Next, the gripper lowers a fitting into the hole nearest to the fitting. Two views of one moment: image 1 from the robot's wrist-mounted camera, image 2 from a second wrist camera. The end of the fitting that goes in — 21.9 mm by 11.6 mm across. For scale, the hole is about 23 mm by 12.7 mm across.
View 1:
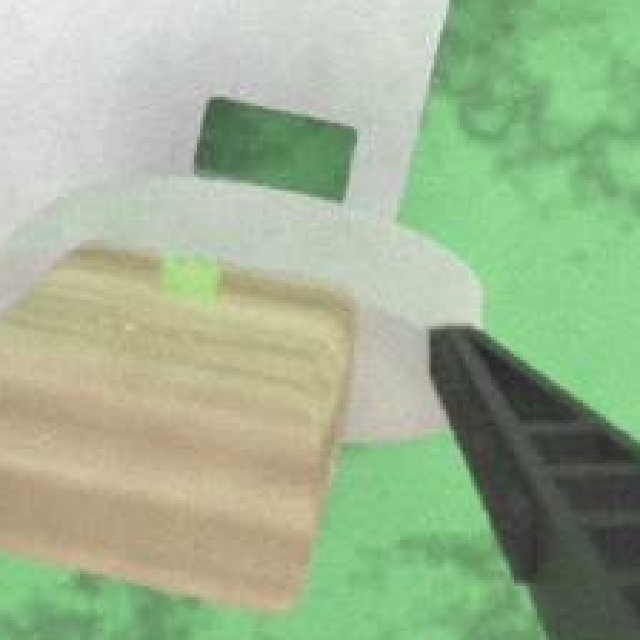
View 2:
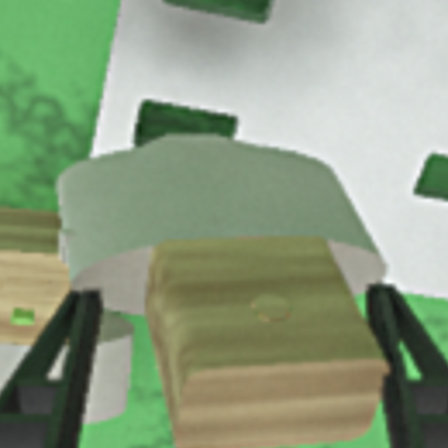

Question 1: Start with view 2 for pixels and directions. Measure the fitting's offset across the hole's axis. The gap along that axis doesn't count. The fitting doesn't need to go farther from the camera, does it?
Yes, it does.

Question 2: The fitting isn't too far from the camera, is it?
No, it isn't.

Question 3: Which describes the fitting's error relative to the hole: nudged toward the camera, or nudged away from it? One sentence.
It's nudged toward the camera.

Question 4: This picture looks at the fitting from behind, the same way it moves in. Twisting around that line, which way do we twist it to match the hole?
Clockwise.

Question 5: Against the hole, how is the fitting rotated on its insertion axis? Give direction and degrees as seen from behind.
Anticlockwise 6°

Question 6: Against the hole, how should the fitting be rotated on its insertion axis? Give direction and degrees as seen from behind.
Clockwise 6°

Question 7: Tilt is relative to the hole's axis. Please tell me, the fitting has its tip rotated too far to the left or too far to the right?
Too far to the left.

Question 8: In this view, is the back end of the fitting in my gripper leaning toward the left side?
No

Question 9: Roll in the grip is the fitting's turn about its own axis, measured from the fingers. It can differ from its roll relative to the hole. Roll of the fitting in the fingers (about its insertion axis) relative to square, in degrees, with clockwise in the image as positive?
8°

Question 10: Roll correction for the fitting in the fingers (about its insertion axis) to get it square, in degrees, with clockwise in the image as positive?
-8°

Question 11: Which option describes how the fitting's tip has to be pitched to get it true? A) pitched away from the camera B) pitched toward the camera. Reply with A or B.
A
